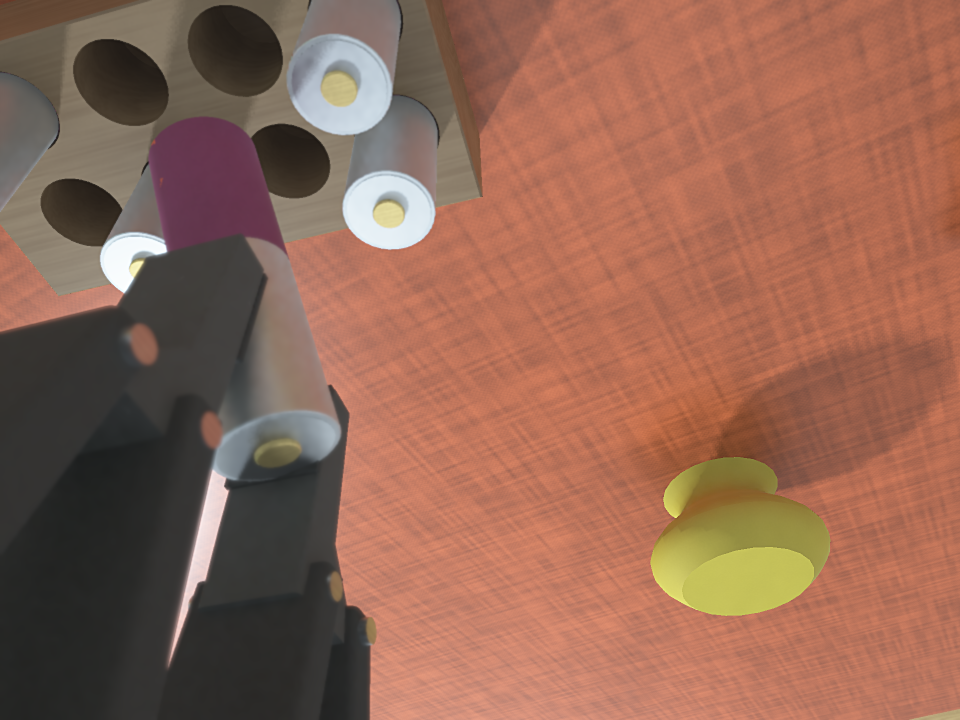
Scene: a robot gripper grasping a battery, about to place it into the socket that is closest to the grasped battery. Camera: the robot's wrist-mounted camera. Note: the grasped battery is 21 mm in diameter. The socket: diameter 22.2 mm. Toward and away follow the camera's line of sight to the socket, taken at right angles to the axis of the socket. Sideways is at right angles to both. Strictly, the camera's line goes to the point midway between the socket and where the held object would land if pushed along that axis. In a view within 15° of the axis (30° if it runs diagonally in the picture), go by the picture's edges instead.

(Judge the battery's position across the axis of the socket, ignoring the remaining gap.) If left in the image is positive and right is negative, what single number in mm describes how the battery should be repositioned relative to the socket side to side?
+3 mm
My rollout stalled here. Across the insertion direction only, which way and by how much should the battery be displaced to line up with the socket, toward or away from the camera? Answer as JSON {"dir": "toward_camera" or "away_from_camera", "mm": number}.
{"dir": "toward_camera", "mm": 3}
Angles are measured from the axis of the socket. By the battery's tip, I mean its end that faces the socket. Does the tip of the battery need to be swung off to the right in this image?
Yes.
